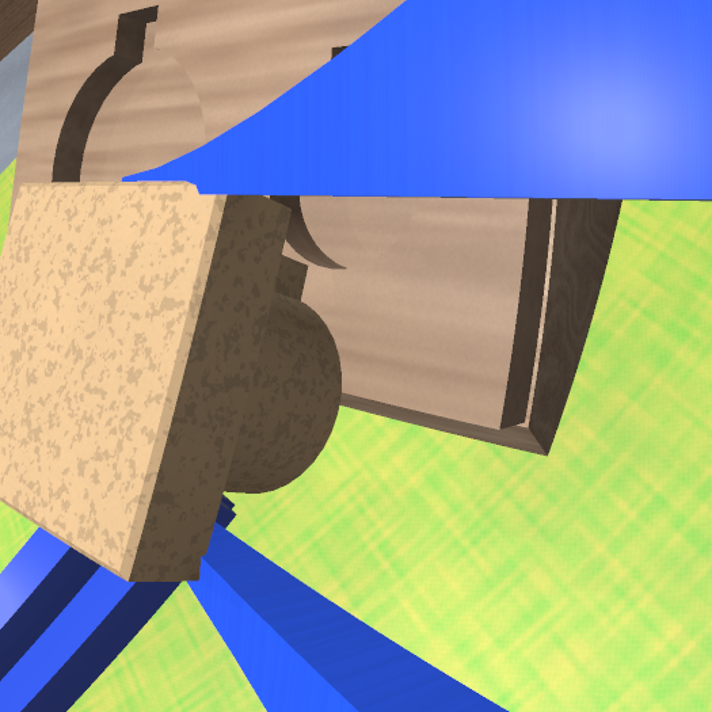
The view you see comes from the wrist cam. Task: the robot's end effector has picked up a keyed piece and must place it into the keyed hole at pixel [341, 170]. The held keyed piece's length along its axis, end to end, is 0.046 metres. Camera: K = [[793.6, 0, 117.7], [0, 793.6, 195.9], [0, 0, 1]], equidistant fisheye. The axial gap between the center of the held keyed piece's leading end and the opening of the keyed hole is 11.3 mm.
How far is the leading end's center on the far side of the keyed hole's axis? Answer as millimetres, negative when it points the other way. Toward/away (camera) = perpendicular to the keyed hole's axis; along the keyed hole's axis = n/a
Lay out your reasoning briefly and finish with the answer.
Leading end at (261, 393), keyed hole at (341, 170)
Gap along the axis ≈ 11.3 mm
Pushed straight in, it lands at (299, 390)
Its miss has a component of 25.3 px away from the camera
Scale that way ≈ 4.05 px/mm
Offset = 25.3 / 4.05 = 6.2 mm
Final answer: 6.2
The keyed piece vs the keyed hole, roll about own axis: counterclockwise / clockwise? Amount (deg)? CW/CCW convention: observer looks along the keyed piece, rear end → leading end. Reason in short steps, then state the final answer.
Across its leading end, its midline runs from (233, 500) to (287, 285)
Matched to the keyed hole, that would run from (231, 499) to (289, 285)
So it's rolled about 2° counterclockwise
Final answer: 2 deg counterclockwise
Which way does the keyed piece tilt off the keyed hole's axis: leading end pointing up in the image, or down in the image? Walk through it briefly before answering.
Leading end at (261, 393)
30 mm back along its center line: (141, 367)
If it were straight, that would be at (136, 401)
The difference has a component of 34.3 px up in the image
At about 6.09 px/mm, that's 34.3 / 6.09 = 5.6 mm
Its rear end leans asin(5.6 / 30) = 11° that way, so its leading end points down in the image
Final answer: Down
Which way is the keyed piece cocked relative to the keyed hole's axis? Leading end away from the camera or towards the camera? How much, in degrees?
0 deg
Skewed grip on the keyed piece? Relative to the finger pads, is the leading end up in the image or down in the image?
Down
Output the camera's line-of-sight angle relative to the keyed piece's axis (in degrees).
41
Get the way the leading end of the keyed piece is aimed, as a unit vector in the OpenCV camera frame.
[0.76, 0.30, 0.57]
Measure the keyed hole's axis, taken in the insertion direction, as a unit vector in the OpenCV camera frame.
[0.79, 0.12, 0.60]
